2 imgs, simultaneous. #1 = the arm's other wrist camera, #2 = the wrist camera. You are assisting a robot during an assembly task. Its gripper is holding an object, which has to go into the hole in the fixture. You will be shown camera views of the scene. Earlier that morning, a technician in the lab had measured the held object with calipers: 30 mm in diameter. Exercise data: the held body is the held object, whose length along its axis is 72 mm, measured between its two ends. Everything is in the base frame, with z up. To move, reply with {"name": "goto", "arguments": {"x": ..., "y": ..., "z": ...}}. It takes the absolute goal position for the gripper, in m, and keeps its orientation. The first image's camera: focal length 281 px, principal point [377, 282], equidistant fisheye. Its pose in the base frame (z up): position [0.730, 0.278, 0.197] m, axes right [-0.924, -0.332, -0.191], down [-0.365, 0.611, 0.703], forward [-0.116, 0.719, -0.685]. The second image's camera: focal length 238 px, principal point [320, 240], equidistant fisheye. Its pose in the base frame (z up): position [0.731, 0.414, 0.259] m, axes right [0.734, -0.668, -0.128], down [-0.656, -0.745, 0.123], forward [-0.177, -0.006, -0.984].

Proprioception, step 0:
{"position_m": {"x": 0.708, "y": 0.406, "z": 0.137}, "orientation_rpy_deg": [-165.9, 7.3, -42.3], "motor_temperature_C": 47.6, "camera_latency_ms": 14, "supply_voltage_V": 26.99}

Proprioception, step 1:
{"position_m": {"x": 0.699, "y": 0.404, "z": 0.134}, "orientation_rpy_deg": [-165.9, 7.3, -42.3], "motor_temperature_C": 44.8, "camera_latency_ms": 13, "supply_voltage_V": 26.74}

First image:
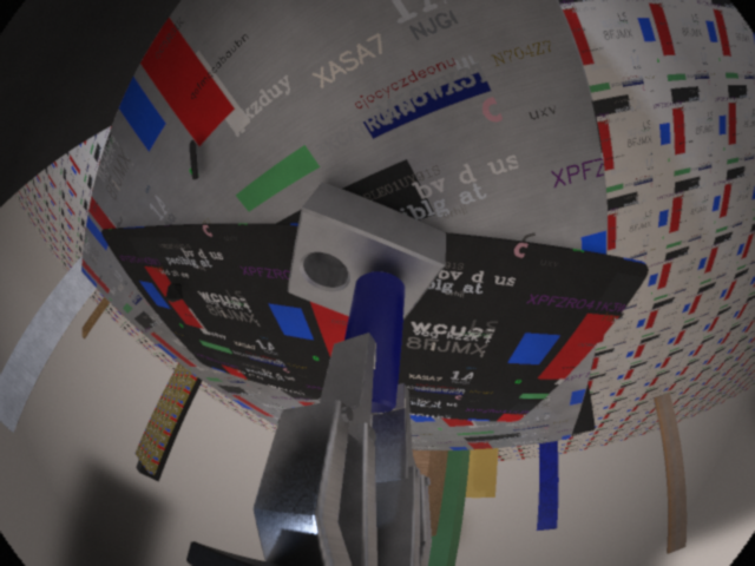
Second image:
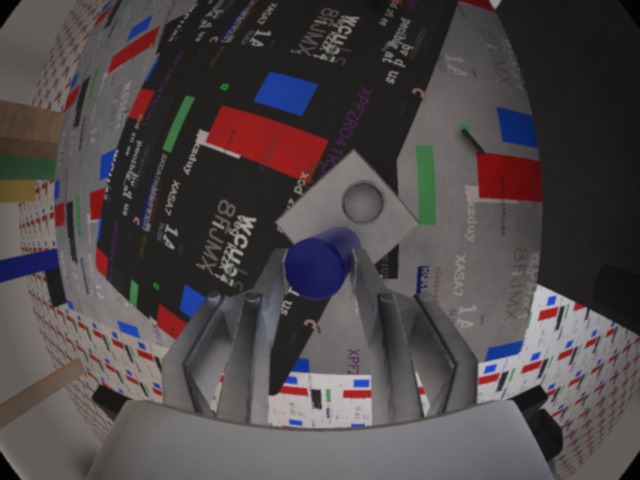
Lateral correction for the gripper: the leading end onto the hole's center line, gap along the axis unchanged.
{"name": "goto", "arguments": {"x": 0.734, "y": 0.417, "z": 0.134}}
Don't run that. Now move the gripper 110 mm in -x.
{"name": "goto", "arguments": {"x": 0.589, "y": 0.404, "z": 0.134}}
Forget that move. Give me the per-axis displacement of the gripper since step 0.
{"x": -0.009, "y": -0.002, "z": -0.003}
